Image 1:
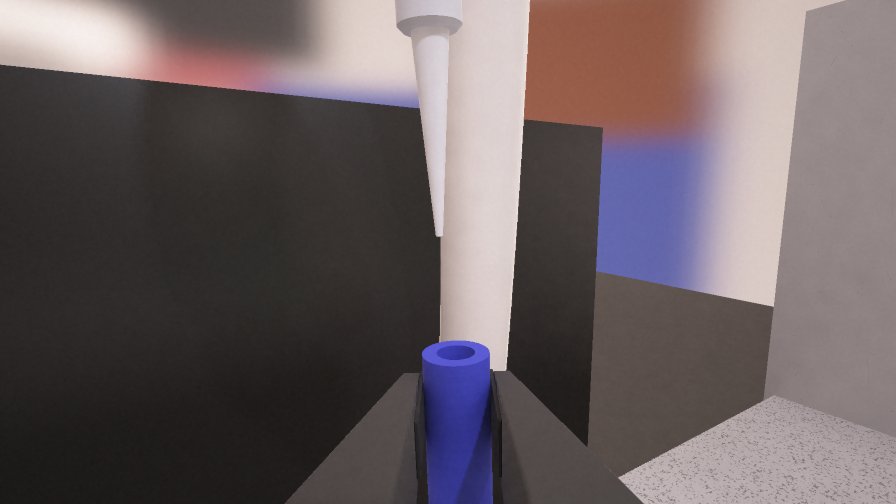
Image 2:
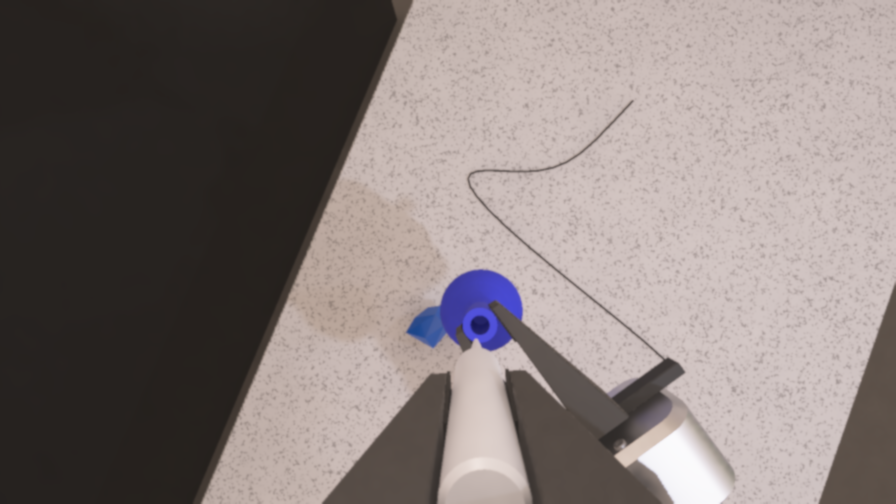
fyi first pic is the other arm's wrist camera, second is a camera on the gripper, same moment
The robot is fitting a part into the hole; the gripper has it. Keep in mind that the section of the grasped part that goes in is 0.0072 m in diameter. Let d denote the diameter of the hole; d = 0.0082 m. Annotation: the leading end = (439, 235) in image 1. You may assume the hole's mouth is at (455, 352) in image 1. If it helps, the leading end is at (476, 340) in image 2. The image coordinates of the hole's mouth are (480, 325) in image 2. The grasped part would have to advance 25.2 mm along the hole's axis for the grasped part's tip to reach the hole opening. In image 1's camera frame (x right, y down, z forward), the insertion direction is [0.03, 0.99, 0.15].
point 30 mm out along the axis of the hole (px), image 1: (451, 211)
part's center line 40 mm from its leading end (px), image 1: (429, 19)
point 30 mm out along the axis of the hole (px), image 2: (479, 335)
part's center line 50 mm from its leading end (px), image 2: (478, 382)
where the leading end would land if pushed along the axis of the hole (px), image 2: (477, 331)
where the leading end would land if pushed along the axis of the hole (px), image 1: (443, 355)
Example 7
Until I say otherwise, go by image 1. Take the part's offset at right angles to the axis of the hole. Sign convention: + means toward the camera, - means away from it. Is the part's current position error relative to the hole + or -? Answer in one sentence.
The error is +.
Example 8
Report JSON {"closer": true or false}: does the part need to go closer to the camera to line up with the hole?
{"closer": false}
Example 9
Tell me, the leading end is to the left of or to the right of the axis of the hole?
left
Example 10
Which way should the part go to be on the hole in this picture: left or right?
right
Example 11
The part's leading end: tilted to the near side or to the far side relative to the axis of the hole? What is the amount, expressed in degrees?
far side, 3.4 degrees
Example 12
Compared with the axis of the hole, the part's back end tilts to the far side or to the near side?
near side
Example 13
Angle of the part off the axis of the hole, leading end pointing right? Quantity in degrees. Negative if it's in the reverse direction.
0.5
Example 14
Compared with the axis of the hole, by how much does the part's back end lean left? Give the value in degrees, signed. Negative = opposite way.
0.5
